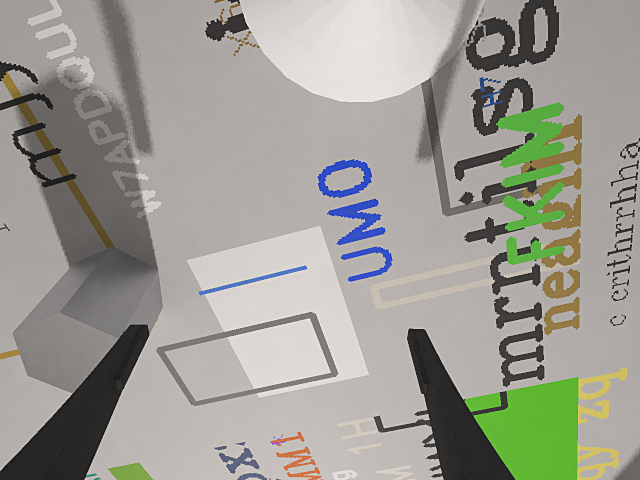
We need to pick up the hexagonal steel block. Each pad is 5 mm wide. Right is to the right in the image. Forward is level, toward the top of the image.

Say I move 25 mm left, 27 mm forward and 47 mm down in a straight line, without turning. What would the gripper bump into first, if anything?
The hexagonal steel block
